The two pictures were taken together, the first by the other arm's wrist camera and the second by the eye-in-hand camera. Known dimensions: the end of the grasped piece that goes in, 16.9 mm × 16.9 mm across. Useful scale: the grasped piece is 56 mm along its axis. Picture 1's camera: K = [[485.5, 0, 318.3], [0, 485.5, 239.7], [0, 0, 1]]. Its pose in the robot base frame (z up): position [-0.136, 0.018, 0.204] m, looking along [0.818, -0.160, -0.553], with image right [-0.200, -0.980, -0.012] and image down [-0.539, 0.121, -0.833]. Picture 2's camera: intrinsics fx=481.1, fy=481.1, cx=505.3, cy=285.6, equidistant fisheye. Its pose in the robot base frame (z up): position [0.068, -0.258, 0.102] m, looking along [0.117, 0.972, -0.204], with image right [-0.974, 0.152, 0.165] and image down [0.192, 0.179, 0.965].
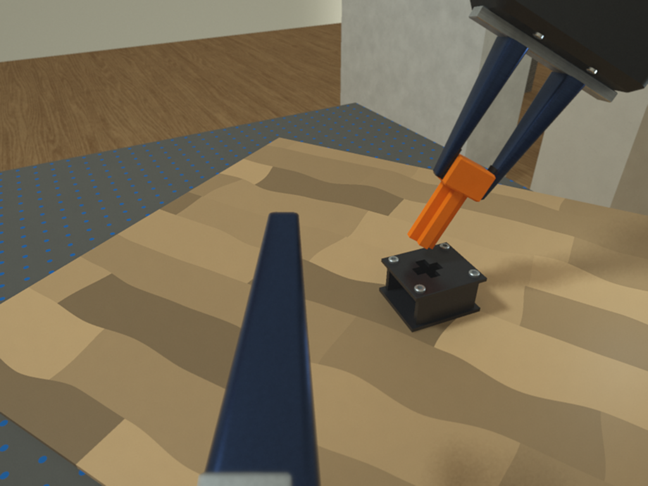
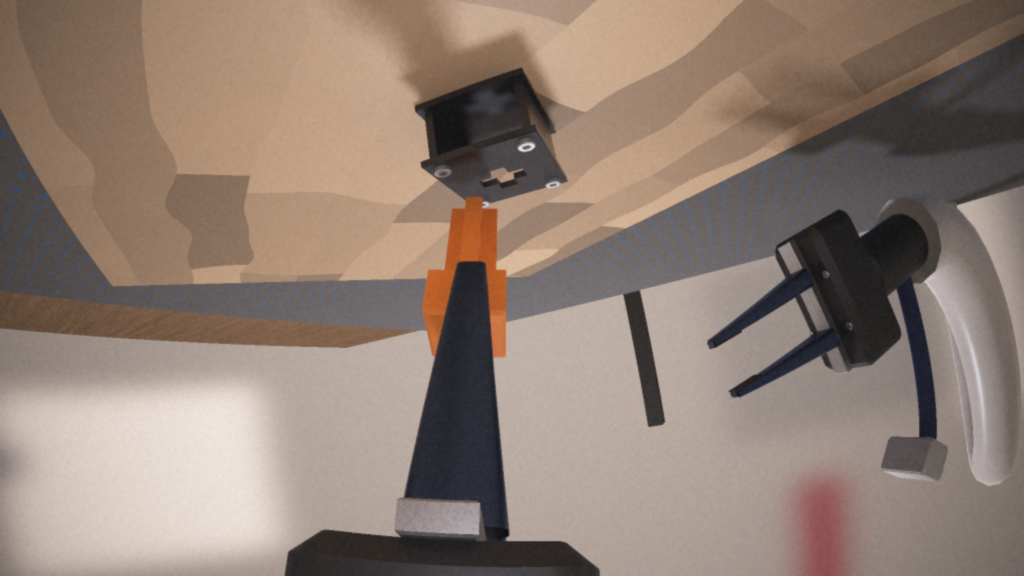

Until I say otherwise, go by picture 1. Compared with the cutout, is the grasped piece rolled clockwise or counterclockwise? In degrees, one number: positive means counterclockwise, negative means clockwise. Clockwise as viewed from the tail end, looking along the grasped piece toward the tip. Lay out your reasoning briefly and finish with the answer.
Across its tip, its midline runs from [408, 235] to [431, 247]
Matched to the cutout, that would run from [410, 238] to [429, 244]
So it's rolled about 22° clockwise
Final answer: -22

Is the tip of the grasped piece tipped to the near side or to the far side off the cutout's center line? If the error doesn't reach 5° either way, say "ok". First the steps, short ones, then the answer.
If it were straight, the grasped piece would be seen about 57° from end-on
It's seen about 76° from end-on
Its tail end leans 76 - 57 = 19° to the far side, so its tip points to the near side
Final answer: Near side

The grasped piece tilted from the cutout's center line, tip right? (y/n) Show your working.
Tip at [419, 241]
50 mm back along its center line: [466, 171]
If it were straight, that would be at [428, 166]
The difference has a component of 38.3 px right
At about 1.81 px/mm, that's 38.3 / 1.81 = 21.2 mm
Its tail end leans asin(21.2 / 50) = 25° that way, so its tip points left
Final answer: No

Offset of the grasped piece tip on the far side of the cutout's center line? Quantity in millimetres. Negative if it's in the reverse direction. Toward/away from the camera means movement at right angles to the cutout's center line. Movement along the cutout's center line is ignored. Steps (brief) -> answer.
Picture 1: tip at [419, 241], cutout at [427, 268]
Picture 2: tip at [475, 214], cutout at [503, 178]
Let g be the gap along the axis, d the offset away from picture 1's camera, and s the offset to the right in picture 1
s ≈ -6.8 mm
In picture 1 it looks 15.7 mm out along the axis: 0.81 g + 0.59 d + 0.01 s = 15.7
In picture 2 it looks -12.8 mm across the axis (right is positive): -0.93 d + 0.36 s = -12.8
Solving: g = 11.4 mm, d = 11.1 mm
Final answer: 11.1

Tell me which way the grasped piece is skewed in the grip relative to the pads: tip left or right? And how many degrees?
0°

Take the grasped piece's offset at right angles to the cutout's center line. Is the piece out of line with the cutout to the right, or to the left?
left
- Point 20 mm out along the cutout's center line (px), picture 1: [431, 241]
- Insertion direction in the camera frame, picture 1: [0.01, 0.83, 0.55]
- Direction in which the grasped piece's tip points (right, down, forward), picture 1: [-0.47, 0.82, 0.34]
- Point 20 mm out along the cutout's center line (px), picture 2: [512, 227]
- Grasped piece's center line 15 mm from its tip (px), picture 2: [473, 241]
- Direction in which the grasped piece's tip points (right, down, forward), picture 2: [0.00, -0.75, 0.66]
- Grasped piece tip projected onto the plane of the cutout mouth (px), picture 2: [470, 187]
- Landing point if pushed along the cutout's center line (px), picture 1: [417, 256]
